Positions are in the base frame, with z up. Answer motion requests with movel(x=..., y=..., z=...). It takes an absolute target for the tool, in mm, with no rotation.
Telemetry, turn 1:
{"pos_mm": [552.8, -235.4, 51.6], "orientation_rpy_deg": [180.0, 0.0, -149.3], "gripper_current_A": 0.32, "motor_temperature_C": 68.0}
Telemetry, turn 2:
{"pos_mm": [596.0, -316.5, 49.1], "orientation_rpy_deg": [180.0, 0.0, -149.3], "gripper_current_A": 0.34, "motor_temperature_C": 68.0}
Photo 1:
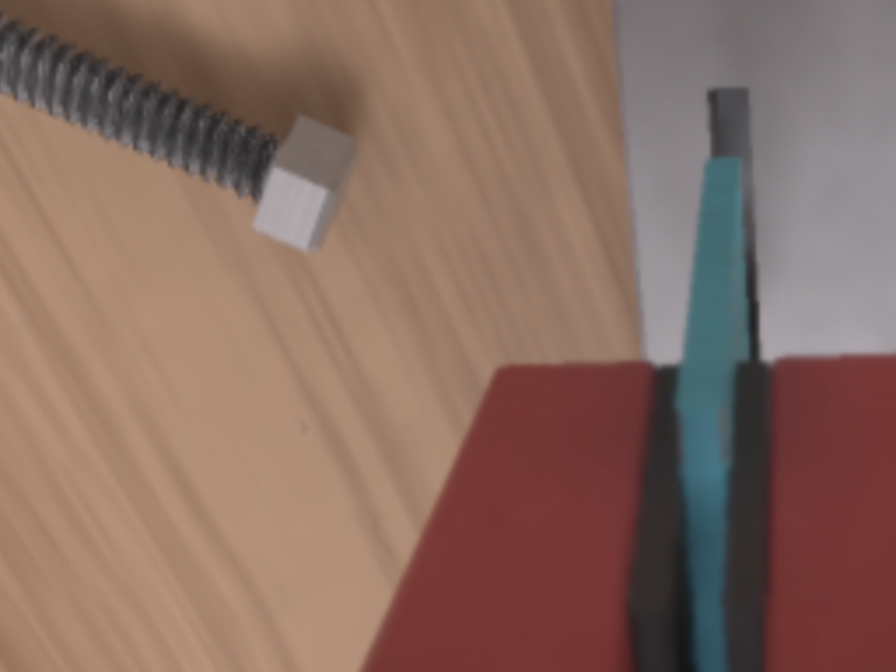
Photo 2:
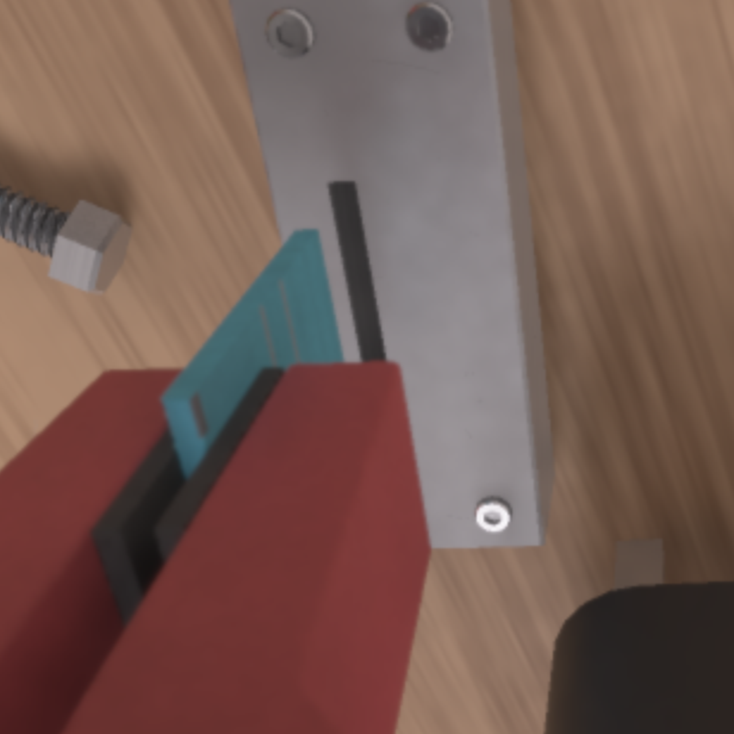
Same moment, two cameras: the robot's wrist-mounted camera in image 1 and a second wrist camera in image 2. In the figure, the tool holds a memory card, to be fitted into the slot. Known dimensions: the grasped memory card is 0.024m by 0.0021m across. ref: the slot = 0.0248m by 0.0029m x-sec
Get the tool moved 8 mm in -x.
movel(x=588.0, y=-316.5, z=49.1)
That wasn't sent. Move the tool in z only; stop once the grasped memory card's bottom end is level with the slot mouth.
movel(x=596.0, y=-316.5, z=36.3)
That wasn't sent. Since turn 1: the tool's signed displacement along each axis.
[43.2, -81.1, -2.5]
